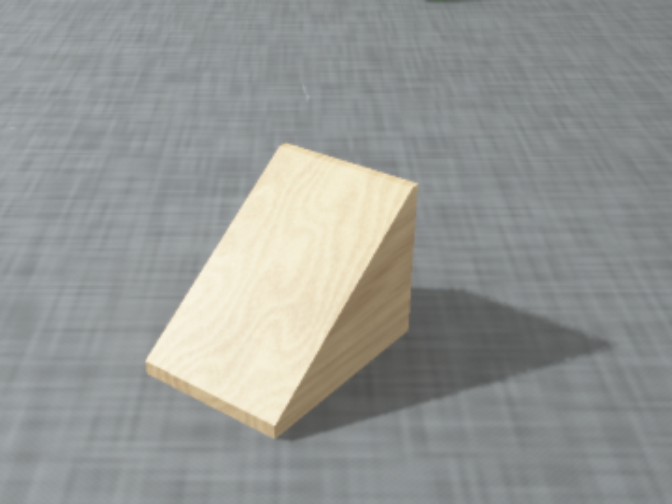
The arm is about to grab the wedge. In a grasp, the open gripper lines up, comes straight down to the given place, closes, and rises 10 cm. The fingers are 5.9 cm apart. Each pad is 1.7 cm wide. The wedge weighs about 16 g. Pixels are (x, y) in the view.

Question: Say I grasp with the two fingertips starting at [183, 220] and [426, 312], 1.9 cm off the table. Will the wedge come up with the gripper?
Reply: Yes.
